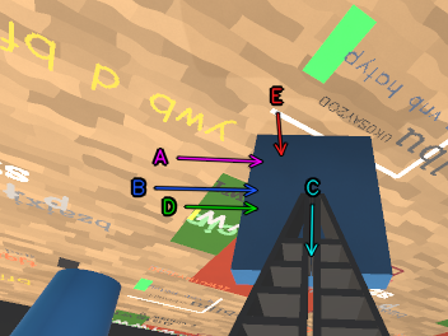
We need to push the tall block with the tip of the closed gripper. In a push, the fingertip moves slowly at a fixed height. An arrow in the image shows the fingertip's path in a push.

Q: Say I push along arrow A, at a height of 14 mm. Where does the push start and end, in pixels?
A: From [178, 158] to [260, 161]

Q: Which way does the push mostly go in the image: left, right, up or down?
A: right

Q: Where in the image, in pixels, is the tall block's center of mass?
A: [312, 200]

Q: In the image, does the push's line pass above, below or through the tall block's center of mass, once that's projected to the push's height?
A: Through it

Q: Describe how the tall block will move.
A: It slides along with almost no turn.
